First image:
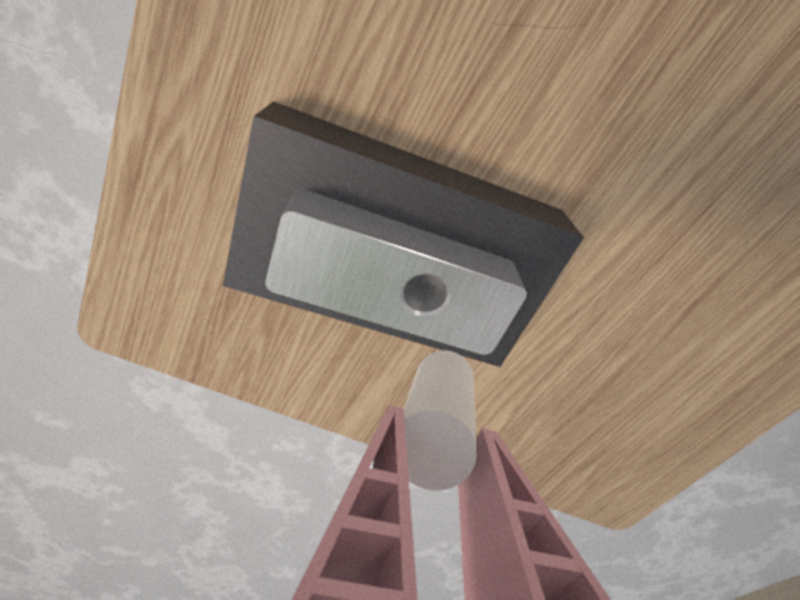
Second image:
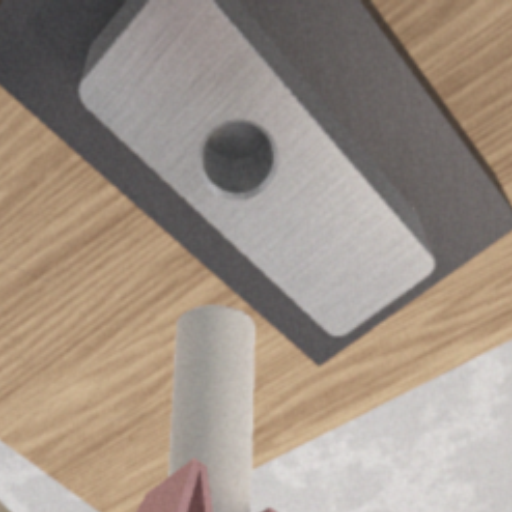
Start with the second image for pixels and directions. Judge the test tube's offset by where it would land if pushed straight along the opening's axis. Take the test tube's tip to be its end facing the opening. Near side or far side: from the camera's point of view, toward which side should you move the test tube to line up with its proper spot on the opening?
Near side

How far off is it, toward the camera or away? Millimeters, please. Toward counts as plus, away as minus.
-6 mm

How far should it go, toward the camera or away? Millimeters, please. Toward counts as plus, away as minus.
+6 mm

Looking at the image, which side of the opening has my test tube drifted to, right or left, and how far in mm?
Left, 6 mm

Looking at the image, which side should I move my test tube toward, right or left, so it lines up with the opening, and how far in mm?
Right, 6 mm

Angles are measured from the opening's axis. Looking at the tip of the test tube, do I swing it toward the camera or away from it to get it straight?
Away

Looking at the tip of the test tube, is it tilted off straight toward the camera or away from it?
Toward

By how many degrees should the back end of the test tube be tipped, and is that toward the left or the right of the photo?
4°, toward the right.

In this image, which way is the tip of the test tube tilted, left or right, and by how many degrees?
Right, 4 degrees

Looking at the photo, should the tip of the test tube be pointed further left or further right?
It should be pointed further left.
